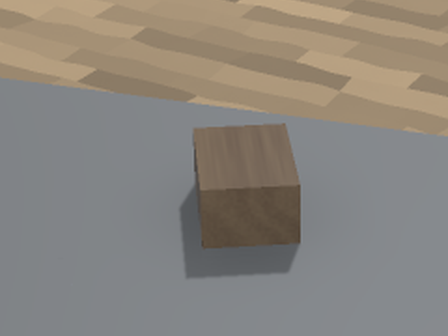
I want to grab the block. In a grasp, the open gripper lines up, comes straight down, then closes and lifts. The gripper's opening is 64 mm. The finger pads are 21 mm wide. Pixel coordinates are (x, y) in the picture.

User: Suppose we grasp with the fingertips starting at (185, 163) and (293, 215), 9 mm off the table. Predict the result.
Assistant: A finger hits the block on the way in.
